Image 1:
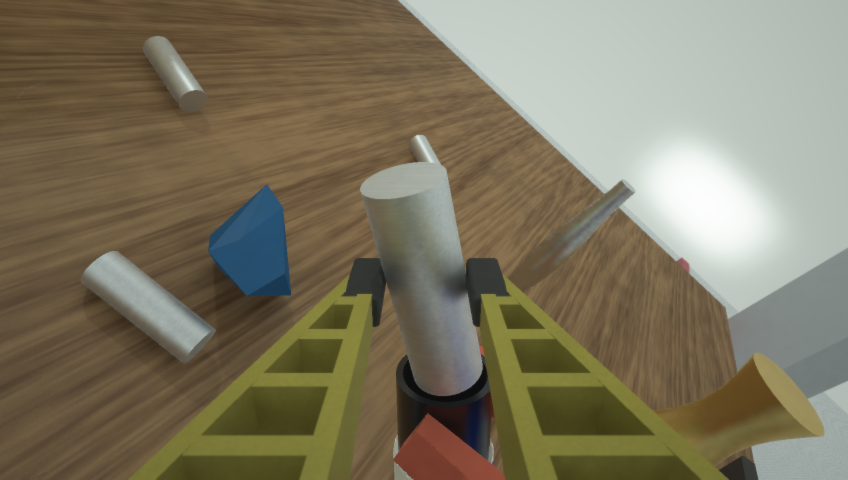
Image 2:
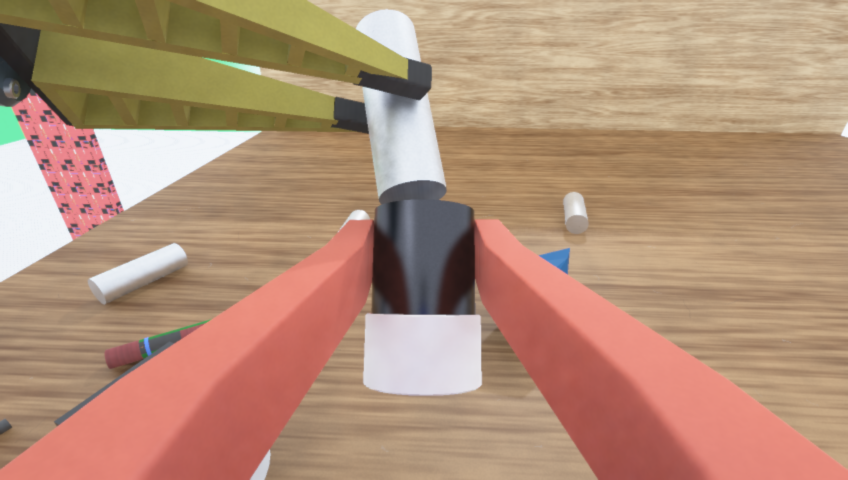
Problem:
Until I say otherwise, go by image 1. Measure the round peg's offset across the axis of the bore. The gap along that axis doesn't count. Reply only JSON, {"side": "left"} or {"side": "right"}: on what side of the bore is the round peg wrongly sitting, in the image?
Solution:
{"side": "right"}
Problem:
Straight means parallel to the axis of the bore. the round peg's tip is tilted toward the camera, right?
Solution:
no
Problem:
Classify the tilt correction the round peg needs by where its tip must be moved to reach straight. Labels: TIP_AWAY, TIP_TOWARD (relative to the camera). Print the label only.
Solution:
TIP_TOWARD
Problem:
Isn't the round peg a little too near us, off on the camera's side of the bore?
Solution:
Yes
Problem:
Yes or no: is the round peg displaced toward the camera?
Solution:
Yes
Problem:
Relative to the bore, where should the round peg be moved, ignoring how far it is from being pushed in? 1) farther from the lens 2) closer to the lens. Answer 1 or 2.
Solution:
1
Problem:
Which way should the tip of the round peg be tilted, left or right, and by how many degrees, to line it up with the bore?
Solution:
Left, 11 degrees
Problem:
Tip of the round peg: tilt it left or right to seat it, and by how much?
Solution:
Left by 11°
